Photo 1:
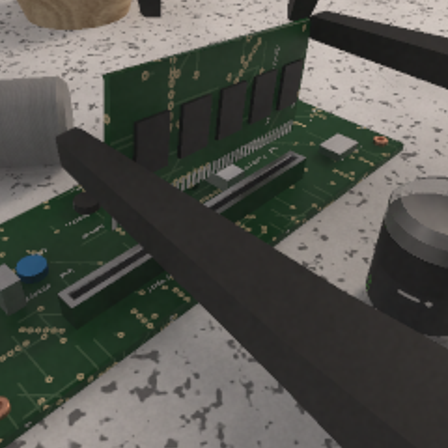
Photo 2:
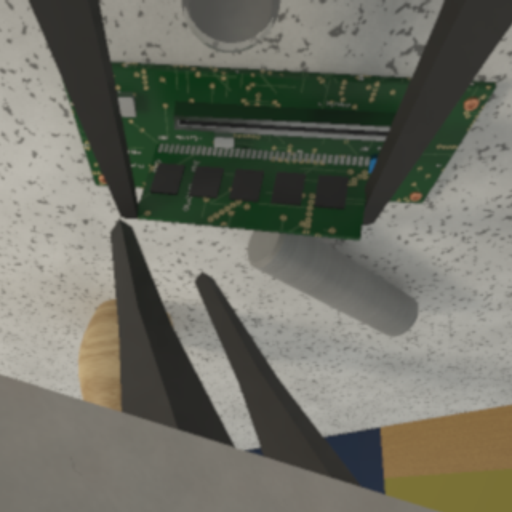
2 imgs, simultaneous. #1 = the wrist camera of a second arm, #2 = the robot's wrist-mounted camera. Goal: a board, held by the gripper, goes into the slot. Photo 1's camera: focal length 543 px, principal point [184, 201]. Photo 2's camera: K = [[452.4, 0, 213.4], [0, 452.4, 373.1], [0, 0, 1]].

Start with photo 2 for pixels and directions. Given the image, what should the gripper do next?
Swing the board's tail end 8 degrees right, pivoting on its leading end. Roll it 7 degrees clockwise, as seen from its tail end. Shift the board 9 mm right and 2 mm to the near side. Then push it straight in.

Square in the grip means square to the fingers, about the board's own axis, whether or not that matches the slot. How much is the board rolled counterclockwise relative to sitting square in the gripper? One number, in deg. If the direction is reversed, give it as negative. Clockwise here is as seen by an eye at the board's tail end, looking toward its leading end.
8

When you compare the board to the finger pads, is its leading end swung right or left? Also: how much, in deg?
10 degrees right

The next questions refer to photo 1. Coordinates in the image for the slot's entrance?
[199, 215]

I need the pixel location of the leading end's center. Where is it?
[216, 171]

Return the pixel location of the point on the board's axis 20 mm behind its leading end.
[224, 94]

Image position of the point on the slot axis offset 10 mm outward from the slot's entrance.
[200, 183]

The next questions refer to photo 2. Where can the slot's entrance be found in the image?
[287, 128]

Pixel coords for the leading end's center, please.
[259, 151]

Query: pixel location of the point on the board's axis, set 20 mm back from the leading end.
[249, 197]

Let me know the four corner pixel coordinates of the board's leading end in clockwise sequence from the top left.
[161, 143], [366, 156], [365, 160], [162, 146]

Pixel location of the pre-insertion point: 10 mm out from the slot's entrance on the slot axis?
[287, 150]

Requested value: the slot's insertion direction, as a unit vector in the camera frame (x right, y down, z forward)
[0.06, -0.94, 0.35]

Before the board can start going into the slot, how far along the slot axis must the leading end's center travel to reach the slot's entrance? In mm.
7 mm

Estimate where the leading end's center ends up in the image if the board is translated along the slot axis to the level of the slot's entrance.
[260, 135]

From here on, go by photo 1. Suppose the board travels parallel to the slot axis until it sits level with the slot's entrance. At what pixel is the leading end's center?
[215, 194]
